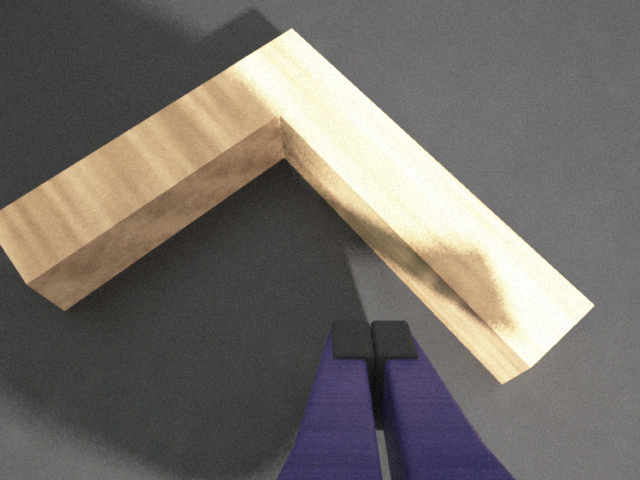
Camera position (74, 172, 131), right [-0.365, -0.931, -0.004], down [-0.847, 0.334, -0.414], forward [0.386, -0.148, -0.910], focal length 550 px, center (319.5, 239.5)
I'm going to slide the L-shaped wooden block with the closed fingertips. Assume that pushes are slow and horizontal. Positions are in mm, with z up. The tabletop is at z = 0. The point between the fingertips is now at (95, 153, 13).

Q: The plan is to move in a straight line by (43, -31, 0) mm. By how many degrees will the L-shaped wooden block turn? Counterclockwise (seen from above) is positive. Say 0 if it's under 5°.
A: 30
